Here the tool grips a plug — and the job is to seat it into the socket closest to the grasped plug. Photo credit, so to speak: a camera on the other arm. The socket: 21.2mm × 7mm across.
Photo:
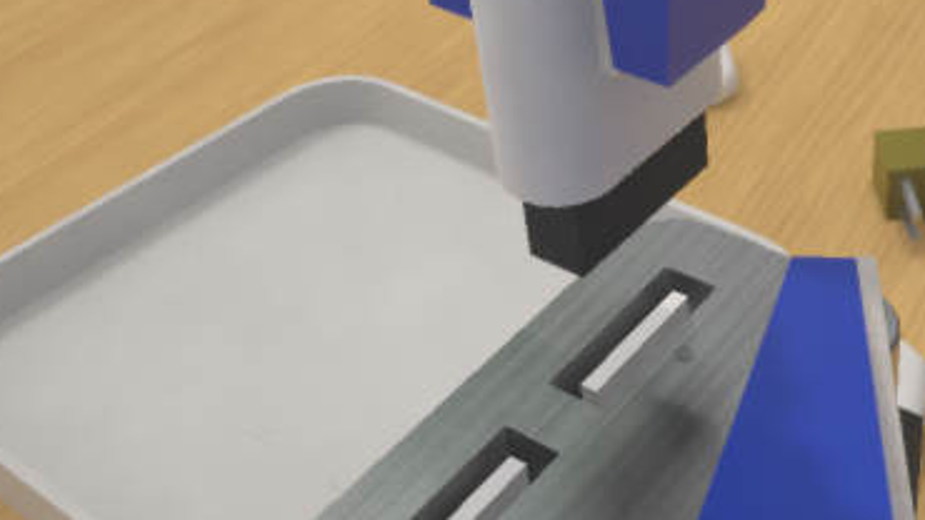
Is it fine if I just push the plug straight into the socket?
Yes. It's lined up and straight, so guide it straight in.
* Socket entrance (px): (635, 333)
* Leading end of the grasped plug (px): (623, 209)
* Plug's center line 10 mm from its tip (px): (615, 128)
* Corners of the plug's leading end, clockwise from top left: (529, 256), (658, 147), (709, 167), (583, 280)
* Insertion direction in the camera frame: [0.02, 0.85, 0.53]
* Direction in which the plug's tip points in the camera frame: [0.02, 0.85, 0.53]
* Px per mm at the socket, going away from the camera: 6.5
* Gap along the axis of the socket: 17 mm
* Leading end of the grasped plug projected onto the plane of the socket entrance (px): (635, 334)
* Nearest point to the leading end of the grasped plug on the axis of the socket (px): (624, 208)
